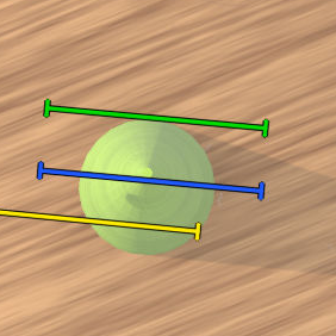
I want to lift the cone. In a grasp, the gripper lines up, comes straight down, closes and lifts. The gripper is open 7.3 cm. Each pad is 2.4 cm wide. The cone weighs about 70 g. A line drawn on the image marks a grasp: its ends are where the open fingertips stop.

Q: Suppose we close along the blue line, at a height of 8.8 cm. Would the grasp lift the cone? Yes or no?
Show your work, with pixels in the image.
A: Open fingertips: [40, 170] and [261, 191]
Way in: clear.
The fingers overlap it by 0.5 cm from their tips.
Width at the pads: 0.5 cm
Once gripped, the pads press on it about 15° from head-on.
Weight: about 70 g
Center of mass: [146, 183], 0.0 cm horizontally from the middle of where it's gripped
The pads can hold that.
Answer: Yes
